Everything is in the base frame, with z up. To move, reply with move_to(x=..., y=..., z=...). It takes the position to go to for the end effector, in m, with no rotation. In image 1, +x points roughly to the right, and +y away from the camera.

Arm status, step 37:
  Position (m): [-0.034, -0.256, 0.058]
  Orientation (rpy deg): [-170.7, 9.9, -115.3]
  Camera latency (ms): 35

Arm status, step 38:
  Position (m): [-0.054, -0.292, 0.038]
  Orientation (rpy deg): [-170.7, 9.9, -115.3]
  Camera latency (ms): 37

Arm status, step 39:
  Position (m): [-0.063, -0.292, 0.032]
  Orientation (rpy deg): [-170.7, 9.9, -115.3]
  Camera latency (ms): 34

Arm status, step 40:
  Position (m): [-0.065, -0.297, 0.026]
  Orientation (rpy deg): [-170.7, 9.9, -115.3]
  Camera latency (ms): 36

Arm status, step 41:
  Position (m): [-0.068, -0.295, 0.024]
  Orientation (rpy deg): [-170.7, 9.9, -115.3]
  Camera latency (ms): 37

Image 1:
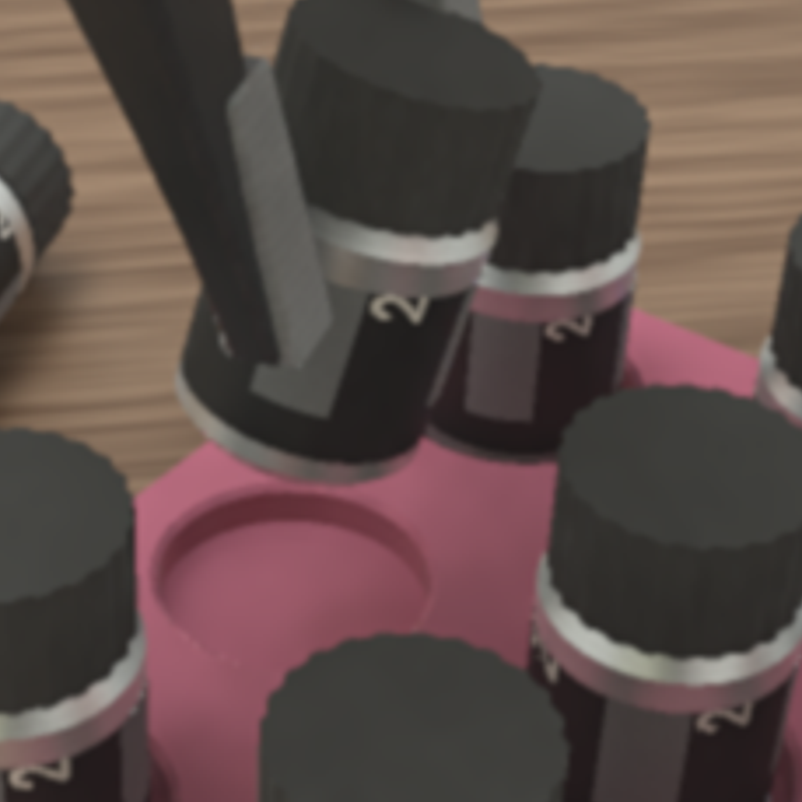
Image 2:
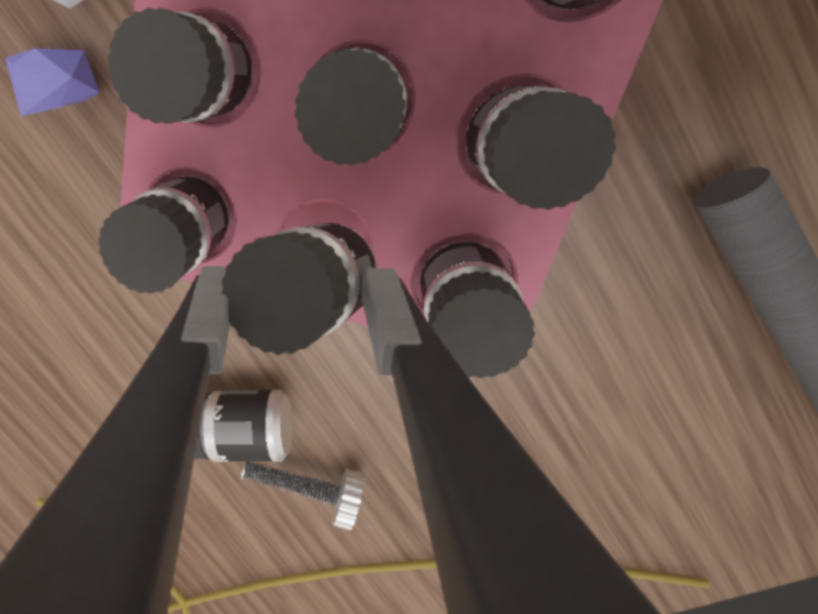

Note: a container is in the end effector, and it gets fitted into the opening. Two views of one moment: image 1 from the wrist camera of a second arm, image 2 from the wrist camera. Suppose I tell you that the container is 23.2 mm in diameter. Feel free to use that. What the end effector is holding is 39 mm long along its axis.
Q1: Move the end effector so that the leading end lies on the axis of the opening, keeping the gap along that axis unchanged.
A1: move_to(x=-0.068, y=-0.290, z=0.024)

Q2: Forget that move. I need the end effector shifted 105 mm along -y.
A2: move_to(x=-0.068, y=-0.400, z=0.024)
